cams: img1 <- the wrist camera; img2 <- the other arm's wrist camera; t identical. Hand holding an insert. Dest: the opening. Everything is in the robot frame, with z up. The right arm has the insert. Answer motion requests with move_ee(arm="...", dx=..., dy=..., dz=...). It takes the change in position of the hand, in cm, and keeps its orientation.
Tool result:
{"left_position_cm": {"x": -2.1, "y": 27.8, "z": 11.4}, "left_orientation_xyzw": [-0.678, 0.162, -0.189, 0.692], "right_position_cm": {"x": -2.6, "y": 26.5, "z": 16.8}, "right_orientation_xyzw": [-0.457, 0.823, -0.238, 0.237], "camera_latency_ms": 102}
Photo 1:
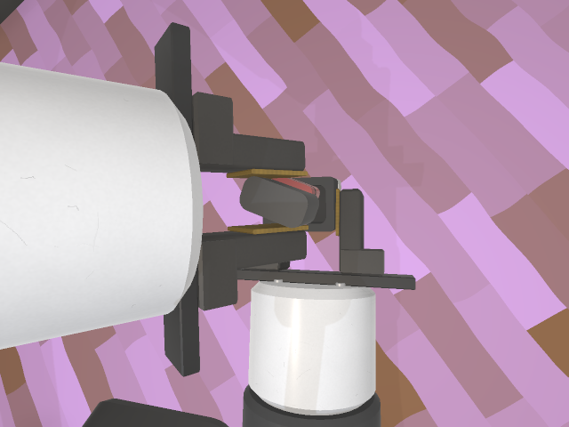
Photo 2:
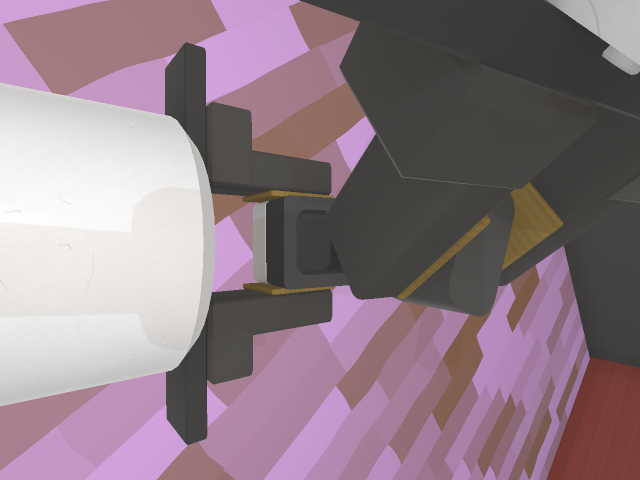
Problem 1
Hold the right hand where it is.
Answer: move_ee(arm="right", dx=0.0, dy=0.0, dz=0.0)
